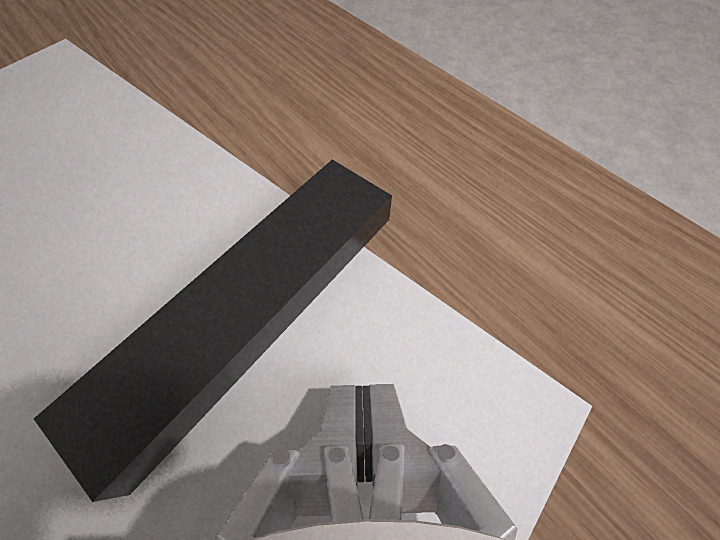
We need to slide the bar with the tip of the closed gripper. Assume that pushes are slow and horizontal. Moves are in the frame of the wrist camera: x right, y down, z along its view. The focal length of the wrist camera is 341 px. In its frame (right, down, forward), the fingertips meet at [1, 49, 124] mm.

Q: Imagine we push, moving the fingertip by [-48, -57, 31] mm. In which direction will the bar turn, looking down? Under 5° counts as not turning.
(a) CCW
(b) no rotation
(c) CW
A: a

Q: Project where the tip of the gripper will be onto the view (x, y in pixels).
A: [257, 250]

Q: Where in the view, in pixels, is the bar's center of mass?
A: [248, 298]
